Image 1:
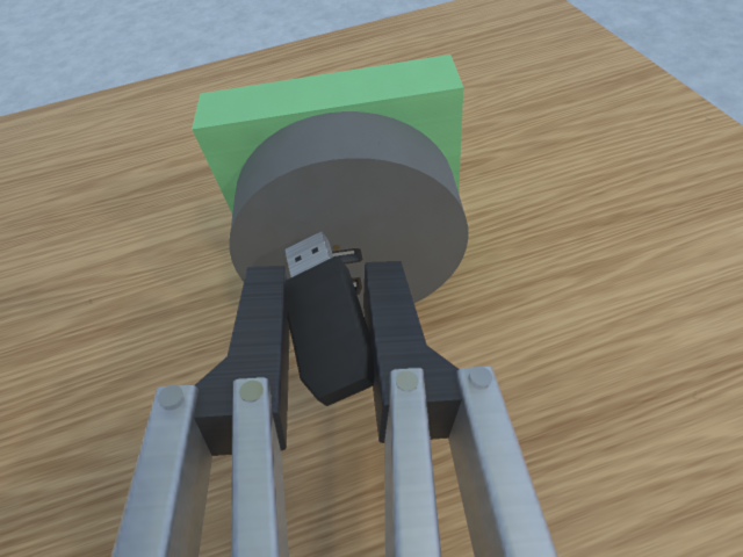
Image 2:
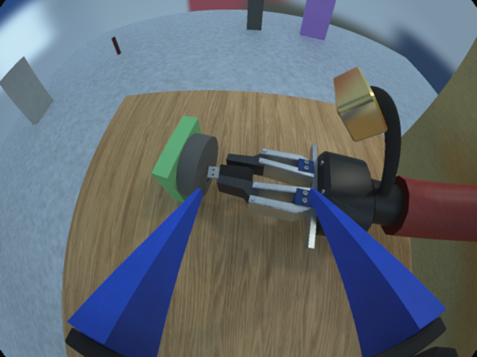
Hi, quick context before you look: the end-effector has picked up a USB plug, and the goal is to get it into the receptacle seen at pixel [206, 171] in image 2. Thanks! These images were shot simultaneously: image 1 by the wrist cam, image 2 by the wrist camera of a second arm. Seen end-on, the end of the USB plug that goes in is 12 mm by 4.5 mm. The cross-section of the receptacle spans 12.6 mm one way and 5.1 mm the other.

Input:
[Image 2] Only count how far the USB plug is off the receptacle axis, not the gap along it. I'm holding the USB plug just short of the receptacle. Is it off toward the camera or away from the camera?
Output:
It's off toward the camera.
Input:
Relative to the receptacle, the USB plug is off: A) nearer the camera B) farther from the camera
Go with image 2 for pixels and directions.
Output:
A
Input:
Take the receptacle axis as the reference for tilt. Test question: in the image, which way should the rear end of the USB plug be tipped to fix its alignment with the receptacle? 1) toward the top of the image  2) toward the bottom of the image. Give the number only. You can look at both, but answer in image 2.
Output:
2
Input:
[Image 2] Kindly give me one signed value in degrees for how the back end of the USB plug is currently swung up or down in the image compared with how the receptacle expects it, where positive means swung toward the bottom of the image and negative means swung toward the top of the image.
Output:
-9°
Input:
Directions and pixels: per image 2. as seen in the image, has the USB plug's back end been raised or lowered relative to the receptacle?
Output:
it's been raised.
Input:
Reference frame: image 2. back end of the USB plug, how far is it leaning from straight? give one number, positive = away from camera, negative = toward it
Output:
+6°
